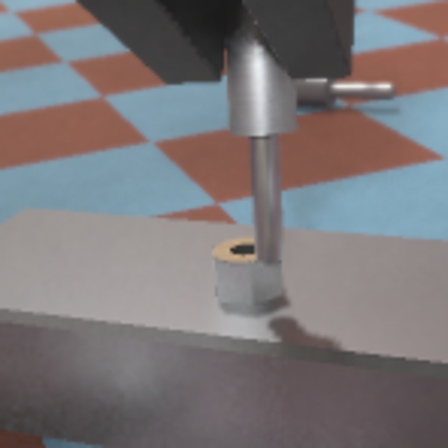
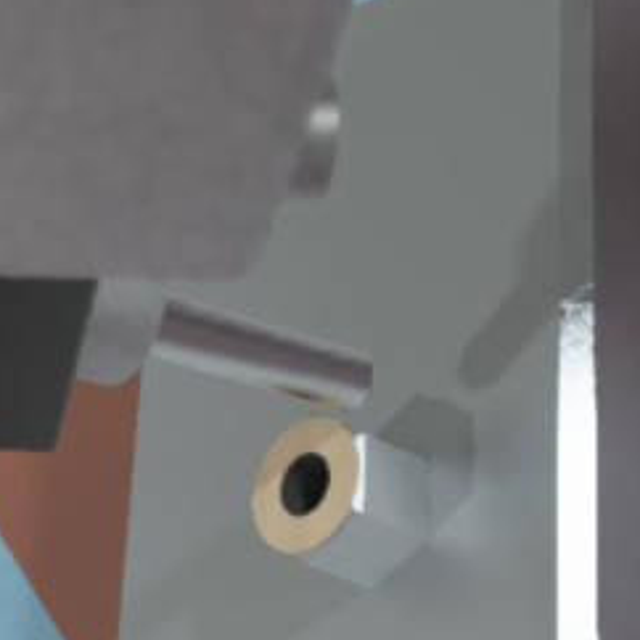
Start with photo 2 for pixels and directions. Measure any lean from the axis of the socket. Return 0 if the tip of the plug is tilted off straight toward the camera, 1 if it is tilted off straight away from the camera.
0
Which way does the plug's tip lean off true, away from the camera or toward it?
Toward
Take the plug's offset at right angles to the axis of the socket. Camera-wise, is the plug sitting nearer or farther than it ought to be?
nearer
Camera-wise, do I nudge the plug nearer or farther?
farther
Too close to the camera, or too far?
Too close.
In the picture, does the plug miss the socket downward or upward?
It misses upward in the picture.
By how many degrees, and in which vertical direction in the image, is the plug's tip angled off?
6° up
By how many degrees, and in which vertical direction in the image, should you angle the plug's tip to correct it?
6° down
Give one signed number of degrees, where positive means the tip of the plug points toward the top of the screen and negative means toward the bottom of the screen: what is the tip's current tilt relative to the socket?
6
